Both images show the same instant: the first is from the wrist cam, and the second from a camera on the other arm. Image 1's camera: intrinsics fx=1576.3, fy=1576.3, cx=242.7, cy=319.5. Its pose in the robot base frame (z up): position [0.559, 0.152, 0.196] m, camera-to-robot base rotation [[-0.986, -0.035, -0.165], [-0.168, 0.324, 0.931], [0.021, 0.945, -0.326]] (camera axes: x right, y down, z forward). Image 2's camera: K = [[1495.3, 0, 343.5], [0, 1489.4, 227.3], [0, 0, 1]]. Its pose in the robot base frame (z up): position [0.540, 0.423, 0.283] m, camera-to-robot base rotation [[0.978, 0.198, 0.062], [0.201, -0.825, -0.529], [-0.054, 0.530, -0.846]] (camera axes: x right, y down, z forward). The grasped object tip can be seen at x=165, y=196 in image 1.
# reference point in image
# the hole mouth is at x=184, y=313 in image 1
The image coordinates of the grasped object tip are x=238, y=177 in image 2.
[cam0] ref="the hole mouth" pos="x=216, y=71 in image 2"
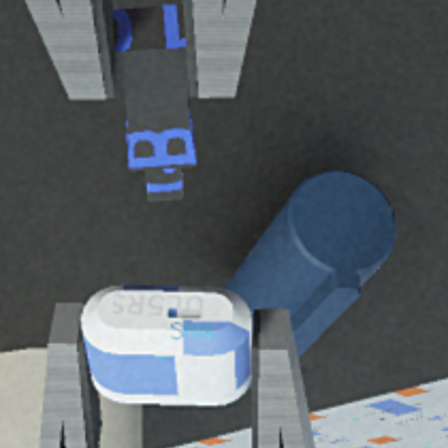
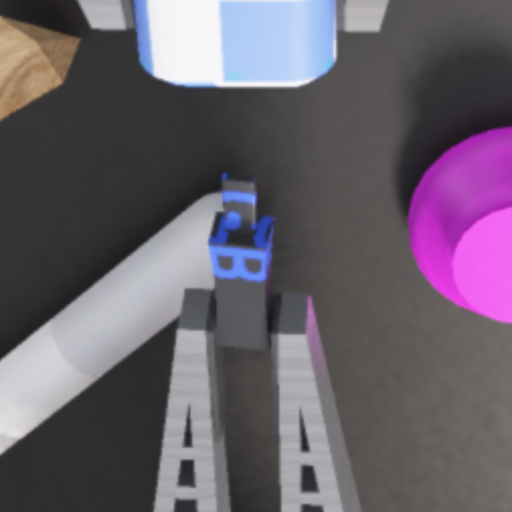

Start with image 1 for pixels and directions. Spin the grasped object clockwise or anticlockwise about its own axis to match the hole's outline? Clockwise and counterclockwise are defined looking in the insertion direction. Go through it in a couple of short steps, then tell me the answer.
Across its tip, its midline runs from x=147, y=197 to x=183, y=194
Matched to the hole, that would run from x=147, y=195 to x=183, y=196
So it's rolled about 7° anticlockwise
=> Clockwise
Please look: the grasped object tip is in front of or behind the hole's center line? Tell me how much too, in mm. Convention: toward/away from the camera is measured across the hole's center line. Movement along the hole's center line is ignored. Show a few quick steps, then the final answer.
Image 1: tip at x=165, y=196, hole at x=184, y=313
Image 2: tip at x=238, y=177, hole at x=216, y=71
Let g be the gap along the axis, d the offset away from image 1's camera, and s the offset to the right in image 1
s ≈ -1.0 mm
In image 1 it looks 14.2 mm out along the axis: 0.52 g + 0.86 d = 14.2
In image 2 it looks 13.6 mm out along the axis: 0.79 g - 0.6 d - 0.14 s = 13.6
Solving: g = 20.3 mm, d = 4.3 mm
=> Behind, 4.3 mm
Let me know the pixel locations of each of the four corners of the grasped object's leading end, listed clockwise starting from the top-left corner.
x=147, y=193, x=183, y=190, x=183, y=199, x=148, y=202
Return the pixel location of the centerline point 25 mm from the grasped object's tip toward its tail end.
x=152, y=57
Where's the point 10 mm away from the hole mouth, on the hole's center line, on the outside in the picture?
x=180, y=271
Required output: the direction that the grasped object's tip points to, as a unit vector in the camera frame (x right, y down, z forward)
[0.01, 0.52, 0.85]
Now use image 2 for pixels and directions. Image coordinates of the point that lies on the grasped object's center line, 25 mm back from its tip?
x=245, y=310
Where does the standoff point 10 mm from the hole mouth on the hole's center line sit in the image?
x=220, y=137
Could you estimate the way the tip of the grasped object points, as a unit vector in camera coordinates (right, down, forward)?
[0.01, -0.71, -0.70]
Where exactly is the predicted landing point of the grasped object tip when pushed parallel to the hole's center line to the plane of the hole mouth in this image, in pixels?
x=232, y=49
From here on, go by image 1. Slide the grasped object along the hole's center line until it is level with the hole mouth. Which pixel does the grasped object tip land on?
x=174, y=285
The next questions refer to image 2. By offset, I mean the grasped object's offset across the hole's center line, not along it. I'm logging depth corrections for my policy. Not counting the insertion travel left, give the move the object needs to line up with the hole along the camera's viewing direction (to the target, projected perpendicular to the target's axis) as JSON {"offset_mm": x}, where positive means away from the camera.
{"offset_mm": -4.0}
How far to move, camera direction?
4.0 mm toward the camera.
